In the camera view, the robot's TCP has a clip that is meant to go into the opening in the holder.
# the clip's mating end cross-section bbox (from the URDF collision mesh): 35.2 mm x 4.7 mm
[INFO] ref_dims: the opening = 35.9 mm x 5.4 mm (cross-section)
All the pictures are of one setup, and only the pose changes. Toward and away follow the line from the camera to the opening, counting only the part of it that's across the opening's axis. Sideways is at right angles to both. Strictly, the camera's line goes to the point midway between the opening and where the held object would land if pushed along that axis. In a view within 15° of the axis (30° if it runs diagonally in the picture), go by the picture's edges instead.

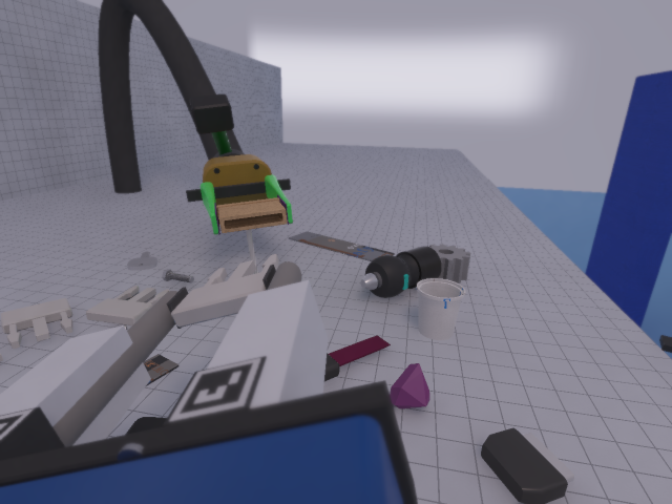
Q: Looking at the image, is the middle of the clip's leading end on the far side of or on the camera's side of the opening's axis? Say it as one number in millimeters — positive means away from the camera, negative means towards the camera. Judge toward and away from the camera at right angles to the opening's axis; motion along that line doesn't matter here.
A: 8
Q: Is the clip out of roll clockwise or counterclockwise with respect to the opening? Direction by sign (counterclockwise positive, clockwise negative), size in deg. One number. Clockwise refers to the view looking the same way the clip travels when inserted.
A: 12
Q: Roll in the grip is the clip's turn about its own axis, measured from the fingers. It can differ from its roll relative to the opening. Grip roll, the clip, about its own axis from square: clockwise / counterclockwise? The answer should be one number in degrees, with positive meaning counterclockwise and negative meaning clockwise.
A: 0
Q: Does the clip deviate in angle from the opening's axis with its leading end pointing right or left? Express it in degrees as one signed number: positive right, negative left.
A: 19
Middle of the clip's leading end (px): (248, 265)
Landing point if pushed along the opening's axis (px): (241, 238)

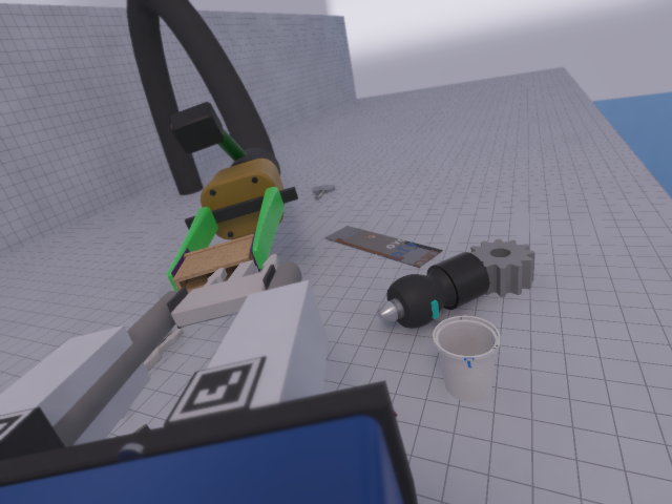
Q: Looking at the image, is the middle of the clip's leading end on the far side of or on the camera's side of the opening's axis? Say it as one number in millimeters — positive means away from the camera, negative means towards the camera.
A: -13
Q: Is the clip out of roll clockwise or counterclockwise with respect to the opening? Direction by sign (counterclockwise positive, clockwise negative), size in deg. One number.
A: 0
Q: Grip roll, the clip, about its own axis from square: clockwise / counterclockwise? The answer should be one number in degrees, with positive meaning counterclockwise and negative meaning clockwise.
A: 0
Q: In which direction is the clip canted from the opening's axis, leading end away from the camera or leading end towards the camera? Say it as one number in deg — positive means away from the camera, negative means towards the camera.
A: 2
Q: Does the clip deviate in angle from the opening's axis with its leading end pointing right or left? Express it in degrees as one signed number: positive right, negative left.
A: 9
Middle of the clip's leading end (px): (248, 265)
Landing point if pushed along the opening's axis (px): (248, 263)

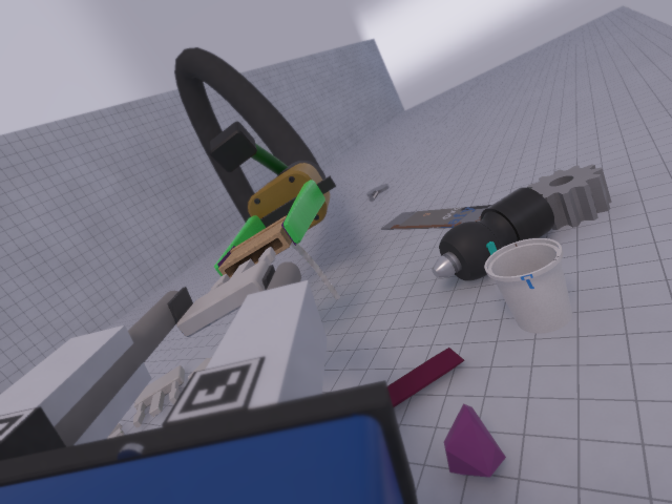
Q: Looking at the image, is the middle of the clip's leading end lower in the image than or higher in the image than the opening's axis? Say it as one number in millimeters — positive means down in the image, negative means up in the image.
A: 0
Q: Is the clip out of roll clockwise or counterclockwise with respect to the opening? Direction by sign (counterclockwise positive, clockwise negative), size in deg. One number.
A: 0
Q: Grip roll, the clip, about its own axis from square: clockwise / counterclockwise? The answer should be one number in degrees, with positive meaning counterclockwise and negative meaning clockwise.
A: 16
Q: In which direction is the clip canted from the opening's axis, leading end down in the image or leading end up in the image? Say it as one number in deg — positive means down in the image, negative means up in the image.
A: 0
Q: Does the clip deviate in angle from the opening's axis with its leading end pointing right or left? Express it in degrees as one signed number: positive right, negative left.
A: 0
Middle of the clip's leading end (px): (248, 265)
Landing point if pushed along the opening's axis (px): (253, 258)

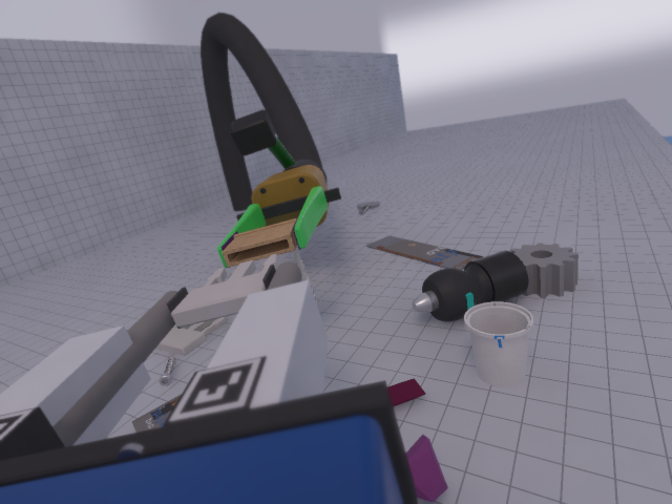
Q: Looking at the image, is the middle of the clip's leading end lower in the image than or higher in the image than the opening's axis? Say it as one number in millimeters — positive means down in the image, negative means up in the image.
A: 0
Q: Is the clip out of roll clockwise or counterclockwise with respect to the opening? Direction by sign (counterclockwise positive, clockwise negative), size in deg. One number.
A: 0
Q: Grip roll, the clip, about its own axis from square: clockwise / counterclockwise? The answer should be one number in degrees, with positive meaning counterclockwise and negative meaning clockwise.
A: 0
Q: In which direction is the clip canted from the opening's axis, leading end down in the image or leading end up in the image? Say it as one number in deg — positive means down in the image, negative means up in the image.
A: 0
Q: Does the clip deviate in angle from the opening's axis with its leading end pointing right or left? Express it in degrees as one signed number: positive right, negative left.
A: 0
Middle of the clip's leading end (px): (248, 265)
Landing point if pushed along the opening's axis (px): (258, 251)

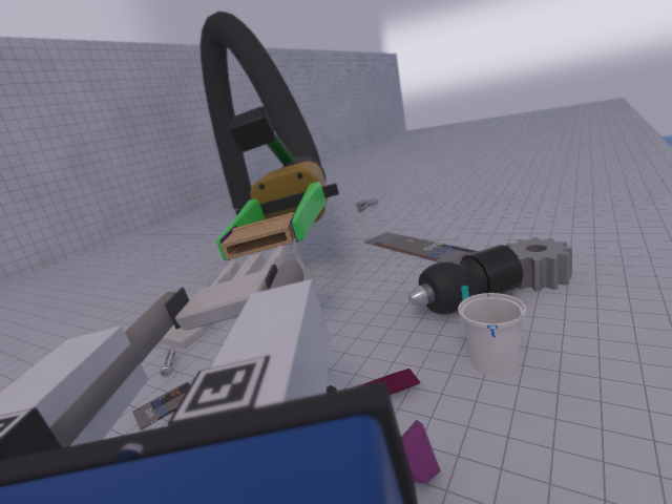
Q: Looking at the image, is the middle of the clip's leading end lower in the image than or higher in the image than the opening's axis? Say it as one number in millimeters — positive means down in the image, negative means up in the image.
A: -2
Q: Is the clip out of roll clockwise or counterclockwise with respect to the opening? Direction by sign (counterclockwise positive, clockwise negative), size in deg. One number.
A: 6
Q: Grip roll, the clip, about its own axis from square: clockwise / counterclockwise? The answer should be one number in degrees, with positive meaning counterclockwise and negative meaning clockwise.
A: 7
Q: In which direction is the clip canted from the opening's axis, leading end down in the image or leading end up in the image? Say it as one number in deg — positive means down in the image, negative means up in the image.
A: -8
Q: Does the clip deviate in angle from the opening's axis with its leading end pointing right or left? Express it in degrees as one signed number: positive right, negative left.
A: 8
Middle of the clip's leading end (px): (258, 257)
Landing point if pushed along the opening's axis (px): (268, 241)

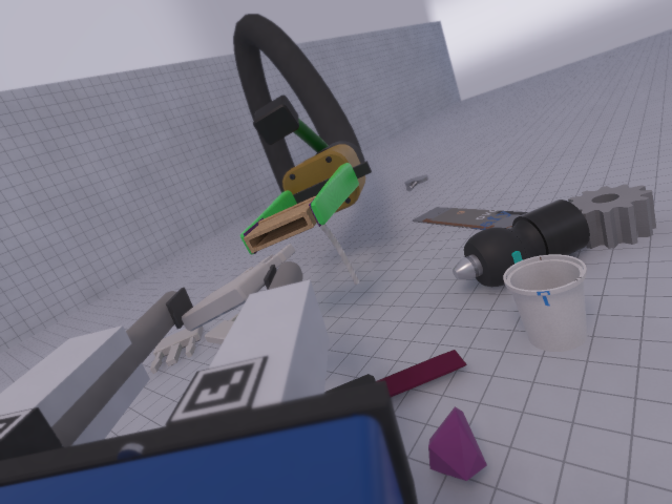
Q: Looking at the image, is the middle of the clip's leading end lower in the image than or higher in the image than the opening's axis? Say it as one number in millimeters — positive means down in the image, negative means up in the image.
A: 6
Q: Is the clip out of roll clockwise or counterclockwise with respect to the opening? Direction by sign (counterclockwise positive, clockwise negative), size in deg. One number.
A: 9
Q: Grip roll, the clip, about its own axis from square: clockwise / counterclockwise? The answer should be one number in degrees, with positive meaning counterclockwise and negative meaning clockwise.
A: 19
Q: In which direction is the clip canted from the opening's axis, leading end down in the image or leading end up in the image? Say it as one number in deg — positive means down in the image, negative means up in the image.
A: -4
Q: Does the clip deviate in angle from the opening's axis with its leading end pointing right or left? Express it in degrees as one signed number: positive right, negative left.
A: 12
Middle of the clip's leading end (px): (271, 260)
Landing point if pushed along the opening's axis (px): (284, 244)

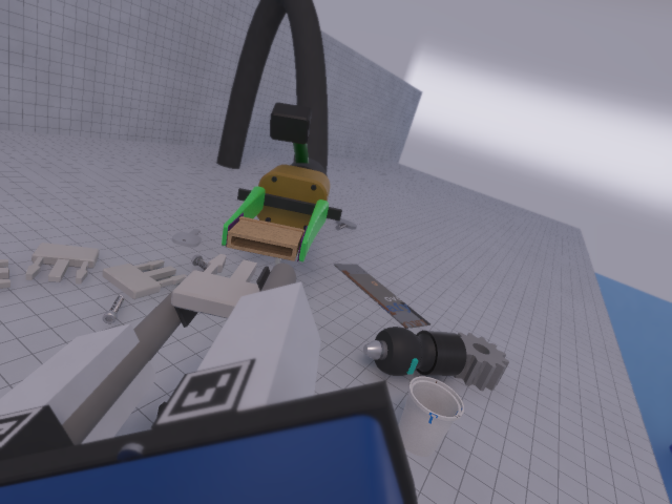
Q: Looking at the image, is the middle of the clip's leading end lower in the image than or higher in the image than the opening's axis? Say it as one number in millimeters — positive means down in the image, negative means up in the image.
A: 0
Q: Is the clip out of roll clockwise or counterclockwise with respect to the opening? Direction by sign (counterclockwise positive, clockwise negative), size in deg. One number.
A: -2
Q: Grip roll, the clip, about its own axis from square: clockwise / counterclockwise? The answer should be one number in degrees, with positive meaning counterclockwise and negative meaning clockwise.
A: -29
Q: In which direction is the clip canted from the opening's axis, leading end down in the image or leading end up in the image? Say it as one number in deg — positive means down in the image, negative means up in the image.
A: 0
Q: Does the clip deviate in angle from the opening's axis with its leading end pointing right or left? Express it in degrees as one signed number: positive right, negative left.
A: 0
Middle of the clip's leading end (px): (249, 265)
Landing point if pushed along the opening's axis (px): (262, 246)

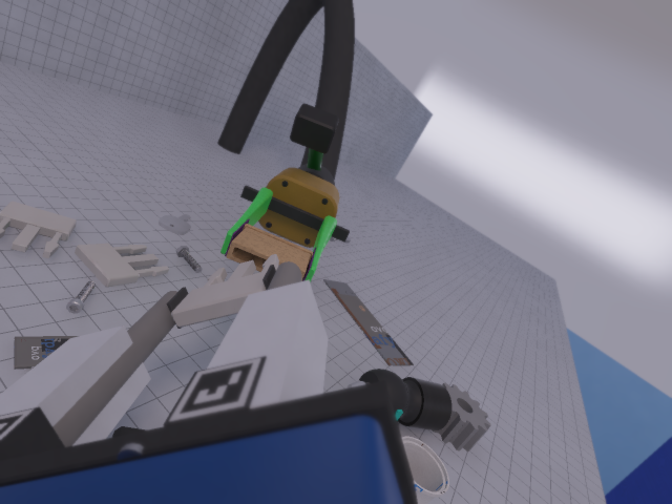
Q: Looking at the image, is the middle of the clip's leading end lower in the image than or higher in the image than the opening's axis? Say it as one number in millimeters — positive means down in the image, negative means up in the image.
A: -1
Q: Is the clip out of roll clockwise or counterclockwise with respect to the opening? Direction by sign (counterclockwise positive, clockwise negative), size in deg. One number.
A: 39
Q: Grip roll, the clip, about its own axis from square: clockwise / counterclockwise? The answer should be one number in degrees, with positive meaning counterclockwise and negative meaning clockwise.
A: 0
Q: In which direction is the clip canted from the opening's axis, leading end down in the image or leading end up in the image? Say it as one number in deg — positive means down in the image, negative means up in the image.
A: 0
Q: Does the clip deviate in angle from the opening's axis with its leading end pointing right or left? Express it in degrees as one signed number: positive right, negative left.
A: 0
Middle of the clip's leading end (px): (248, 265)
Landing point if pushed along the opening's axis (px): (250, 263)
